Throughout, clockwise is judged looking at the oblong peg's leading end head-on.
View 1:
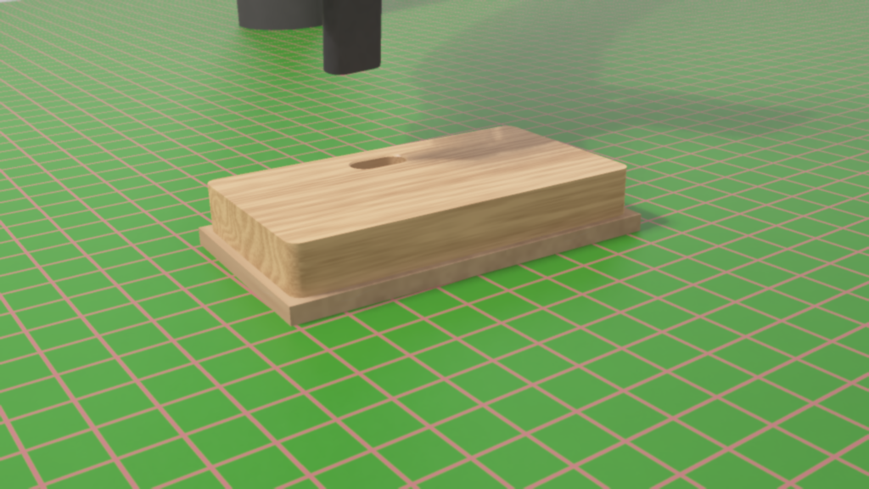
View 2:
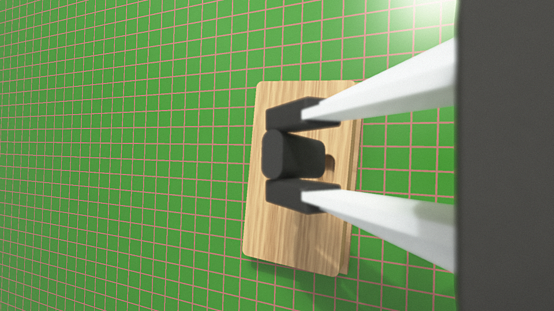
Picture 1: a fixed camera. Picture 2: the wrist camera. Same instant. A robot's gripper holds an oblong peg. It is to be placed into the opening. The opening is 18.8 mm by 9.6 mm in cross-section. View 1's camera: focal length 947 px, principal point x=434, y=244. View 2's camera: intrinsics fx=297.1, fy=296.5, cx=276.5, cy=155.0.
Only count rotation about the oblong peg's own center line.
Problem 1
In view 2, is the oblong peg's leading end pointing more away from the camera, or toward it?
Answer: away
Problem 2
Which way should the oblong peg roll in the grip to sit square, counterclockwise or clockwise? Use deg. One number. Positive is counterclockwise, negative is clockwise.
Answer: 0
